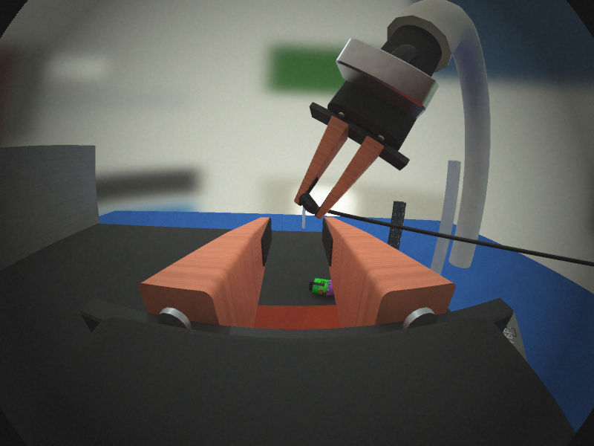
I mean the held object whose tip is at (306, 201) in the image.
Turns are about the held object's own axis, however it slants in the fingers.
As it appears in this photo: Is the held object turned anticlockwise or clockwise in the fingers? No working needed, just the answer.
Clockwise

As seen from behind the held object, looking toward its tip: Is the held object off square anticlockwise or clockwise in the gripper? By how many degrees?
Anticlockwise, 18 degrees

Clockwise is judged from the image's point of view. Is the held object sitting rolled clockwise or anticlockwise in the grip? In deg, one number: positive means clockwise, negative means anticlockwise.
18

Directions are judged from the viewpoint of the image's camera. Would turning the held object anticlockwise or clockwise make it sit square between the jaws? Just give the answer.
Anticlockwise
